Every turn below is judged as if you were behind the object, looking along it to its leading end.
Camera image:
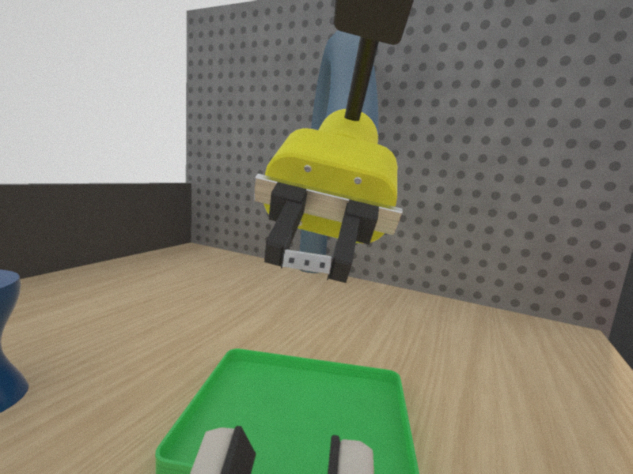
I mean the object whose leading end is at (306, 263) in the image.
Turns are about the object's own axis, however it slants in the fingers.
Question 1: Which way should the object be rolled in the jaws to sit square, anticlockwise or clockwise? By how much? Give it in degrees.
anticlockwise, 5°

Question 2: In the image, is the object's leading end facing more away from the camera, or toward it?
toward
